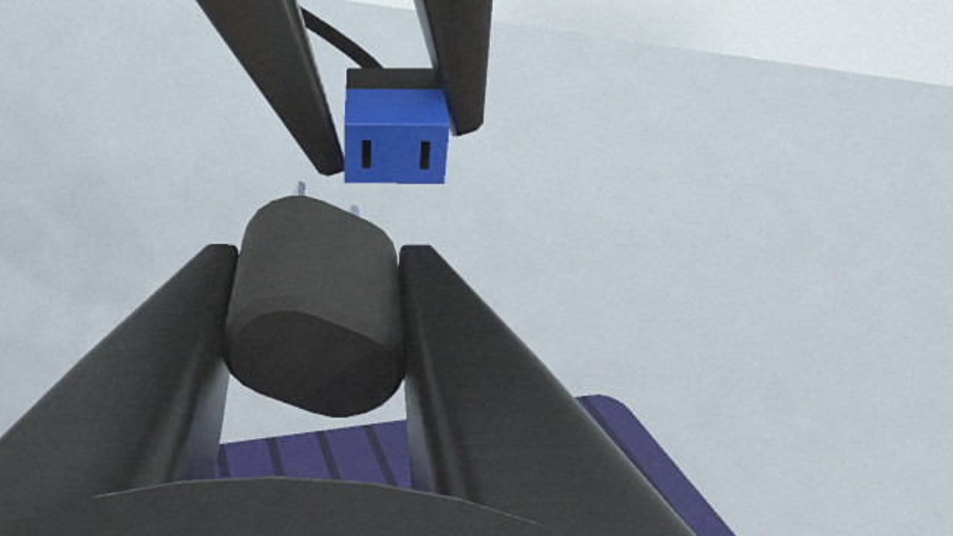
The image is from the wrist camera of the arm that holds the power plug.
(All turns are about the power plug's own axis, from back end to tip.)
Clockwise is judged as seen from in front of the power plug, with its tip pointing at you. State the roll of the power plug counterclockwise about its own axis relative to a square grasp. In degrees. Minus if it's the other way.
27
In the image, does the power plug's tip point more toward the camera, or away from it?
away
